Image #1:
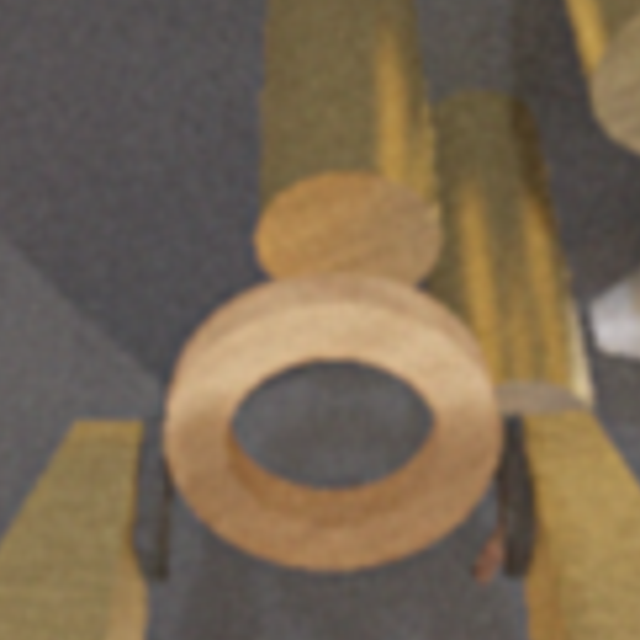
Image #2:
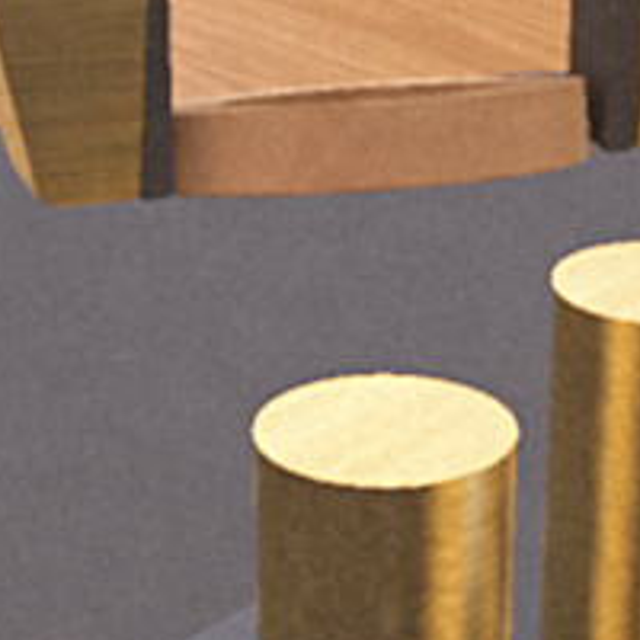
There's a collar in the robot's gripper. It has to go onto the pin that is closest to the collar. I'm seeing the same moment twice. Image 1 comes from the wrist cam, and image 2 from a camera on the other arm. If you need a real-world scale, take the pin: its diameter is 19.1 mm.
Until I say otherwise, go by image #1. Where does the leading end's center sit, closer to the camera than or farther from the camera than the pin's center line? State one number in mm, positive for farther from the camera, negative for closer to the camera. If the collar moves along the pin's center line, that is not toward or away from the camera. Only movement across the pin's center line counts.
1.8

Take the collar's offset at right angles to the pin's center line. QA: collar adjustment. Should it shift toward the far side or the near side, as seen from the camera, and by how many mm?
Near side, 1.8 mm

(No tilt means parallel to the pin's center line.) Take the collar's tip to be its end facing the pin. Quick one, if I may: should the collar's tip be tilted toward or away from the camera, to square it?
Toward

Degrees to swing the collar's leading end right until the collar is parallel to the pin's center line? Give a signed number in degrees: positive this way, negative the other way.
0

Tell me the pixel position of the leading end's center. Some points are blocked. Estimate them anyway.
[332, 410]

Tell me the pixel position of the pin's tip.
[349, 241]

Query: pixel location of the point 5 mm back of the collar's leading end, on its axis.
[333, 443]

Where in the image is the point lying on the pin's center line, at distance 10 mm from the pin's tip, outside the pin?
[351, 313]

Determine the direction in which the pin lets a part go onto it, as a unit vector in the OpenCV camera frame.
[0.00, -0.63, 0.78]

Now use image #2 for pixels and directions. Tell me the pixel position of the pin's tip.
[386, 428]

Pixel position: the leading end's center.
[369, 172]

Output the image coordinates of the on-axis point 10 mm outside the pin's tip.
[387, 301]

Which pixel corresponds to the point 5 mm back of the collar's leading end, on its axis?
[363, 99]

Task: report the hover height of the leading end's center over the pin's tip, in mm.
20.6

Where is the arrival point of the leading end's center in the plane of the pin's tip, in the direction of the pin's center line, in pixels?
[368, 442]

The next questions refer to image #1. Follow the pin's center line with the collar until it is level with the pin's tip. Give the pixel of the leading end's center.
[329, 255]

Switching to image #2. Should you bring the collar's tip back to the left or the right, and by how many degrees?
The left, 5°

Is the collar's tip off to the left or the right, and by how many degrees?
The right, 5°
